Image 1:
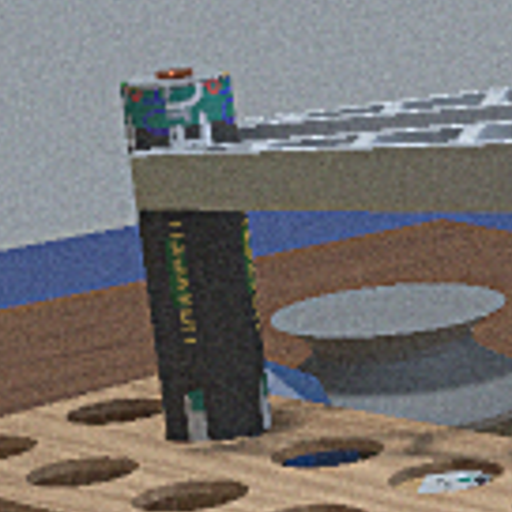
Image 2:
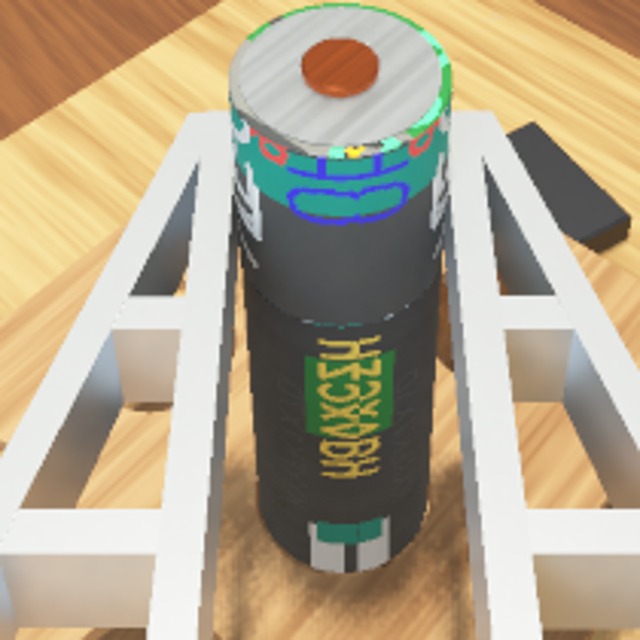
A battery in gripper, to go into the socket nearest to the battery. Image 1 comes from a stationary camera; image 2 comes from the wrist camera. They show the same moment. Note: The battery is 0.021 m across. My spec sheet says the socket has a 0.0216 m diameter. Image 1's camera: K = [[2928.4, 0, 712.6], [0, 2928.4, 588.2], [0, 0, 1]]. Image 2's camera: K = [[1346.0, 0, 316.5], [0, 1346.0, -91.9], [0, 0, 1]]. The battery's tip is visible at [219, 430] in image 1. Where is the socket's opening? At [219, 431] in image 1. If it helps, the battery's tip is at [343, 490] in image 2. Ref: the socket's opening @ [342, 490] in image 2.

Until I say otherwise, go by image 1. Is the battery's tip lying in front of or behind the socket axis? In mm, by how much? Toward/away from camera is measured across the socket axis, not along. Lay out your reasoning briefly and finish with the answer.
Image 1: lower end at [219, 430], socket at [219, 431]
Image 2: lower end at [343, 490], socket at [342, 490]
Let g be the gap along the axis, d the offset away from image 1's camera, and s the offset to the right in image 1
s ≈ 0.2 mm
In image 1 it looks 0.2 mm out along the axis: 0.97 g + 0.24 d = 0.2
In image 2 it looks 0.1 mm across the axis (right is positive): 0.98 d + 0.21 s = 0.1
Solving: g = 0.2 mm, d = 0.1 mm
So: behind, 0.1 mm
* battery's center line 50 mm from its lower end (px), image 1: [188, 180]
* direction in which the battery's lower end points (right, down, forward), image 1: [0.07, 0.95, 0.31]
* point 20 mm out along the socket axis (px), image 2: [341, 394]
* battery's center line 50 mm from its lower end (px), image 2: [341, 217]
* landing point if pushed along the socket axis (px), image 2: [343, 491]
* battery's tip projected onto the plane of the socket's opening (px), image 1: [219, 431]
